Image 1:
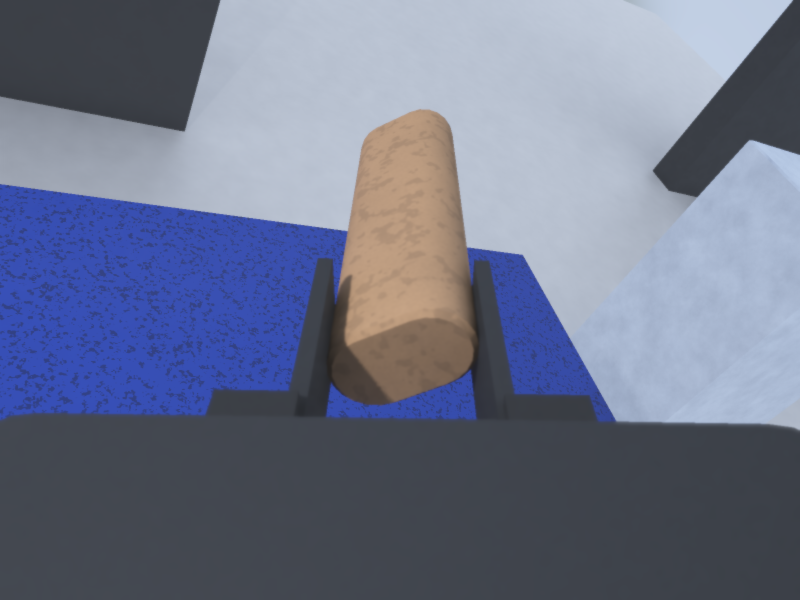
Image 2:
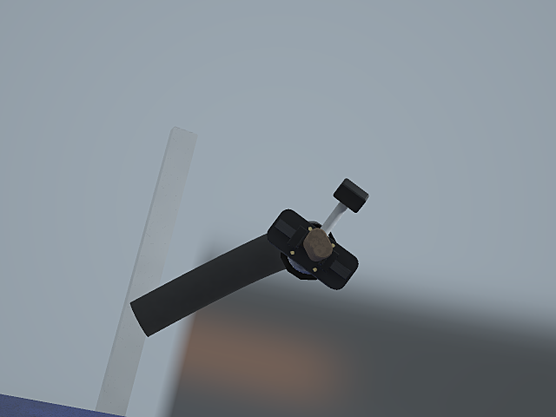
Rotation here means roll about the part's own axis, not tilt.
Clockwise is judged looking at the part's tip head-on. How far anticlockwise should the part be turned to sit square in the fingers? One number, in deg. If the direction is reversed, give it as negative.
+26
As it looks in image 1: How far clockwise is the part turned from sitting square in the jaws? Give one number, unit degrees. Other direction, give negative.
-26
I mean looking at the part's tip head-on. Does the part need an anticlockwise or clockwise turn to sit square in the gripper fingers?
Anticlockwise
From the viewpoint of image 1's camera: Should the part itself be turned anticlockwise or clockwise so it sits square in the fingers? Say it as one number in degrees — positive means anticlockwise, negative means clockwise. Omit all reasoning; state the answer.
-26
